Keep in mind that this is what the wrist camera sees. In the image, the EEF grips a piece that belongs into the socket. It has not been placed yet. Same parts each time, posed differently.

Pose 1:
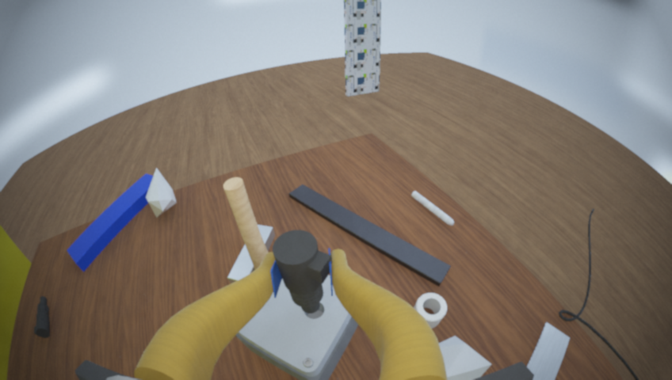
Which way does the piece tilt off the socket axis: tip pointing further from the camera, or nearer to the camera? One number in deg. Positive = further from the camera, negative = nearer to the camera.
-2

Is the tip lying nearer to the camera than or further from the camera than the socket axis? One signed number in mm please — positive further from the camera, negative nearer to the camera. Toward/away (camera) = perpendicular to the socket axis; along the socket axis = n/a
-0.7

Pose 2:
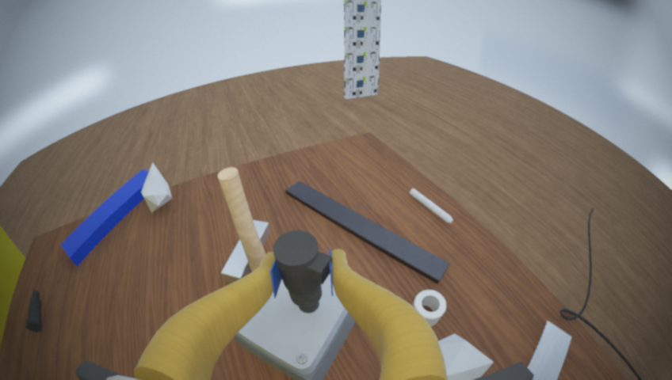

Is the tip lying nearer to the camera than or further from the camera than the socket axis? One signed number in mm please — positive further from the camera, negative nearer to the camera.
-0.6

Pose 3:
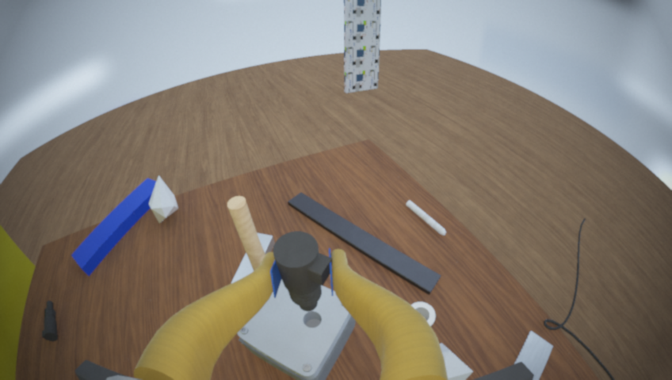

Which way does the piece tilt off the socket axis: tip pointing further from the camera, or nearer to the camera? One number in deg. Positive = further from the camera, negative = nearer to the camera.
0

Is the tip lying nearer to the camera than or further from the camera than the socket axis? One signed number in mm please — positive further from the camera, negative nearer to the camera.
0.0

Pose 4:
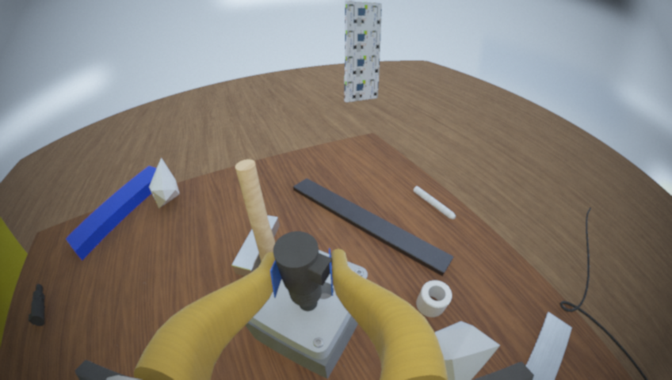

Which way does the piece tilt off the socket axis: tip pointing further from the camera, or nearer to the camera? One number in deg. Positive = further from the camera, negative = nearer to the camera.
3

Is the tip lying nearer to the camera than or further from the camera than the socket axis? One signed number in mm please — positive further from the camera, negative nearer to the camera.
-7.8

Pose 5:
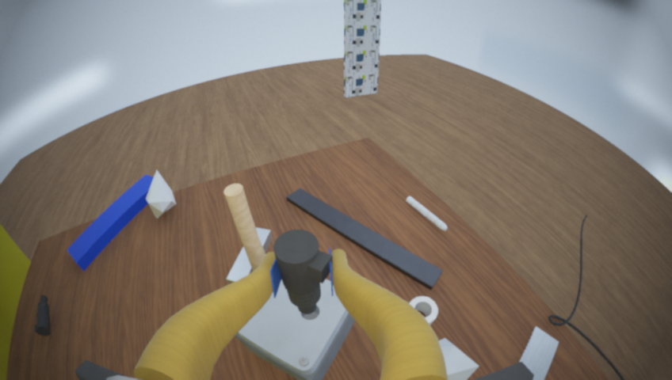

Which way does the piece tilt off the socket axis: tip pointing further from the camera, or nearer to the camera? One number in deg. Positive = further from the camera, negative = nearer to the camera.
-2

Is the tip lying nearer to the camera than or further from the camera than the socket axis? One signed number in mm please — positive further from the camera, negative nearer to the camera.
-4.1

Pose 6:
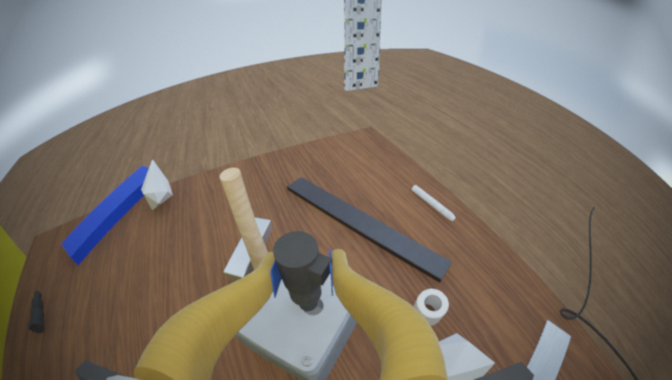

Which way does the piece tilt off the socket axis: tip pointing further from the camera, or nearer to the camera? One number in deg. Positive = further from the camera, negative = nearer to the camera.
0

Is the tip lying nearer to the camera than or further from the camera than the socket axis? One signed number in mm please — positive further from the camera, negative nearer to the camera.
1.8

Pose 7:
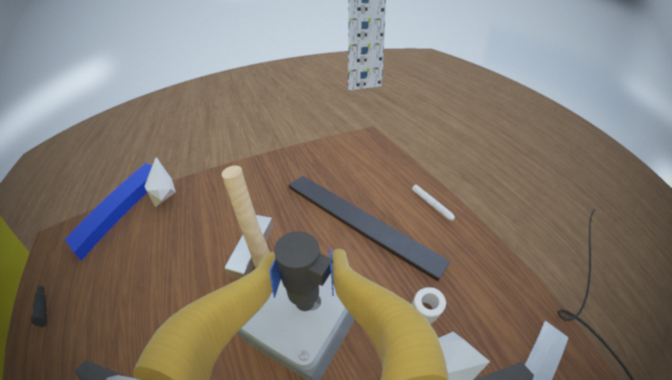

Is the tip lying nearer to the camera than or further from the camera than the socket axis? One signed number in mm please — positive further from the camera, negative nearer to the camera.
-1.6

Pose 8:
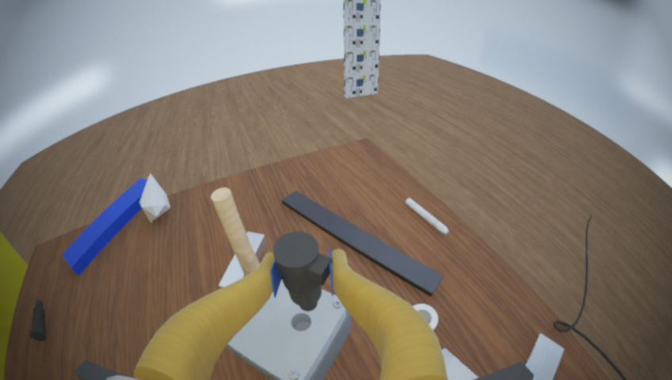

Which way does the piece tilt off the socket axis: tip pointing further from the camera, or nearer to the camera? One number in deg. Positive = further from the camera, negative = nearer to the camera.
2

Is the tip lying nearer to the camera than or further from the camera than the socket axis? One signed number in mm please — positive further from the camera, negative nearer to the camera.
5.7
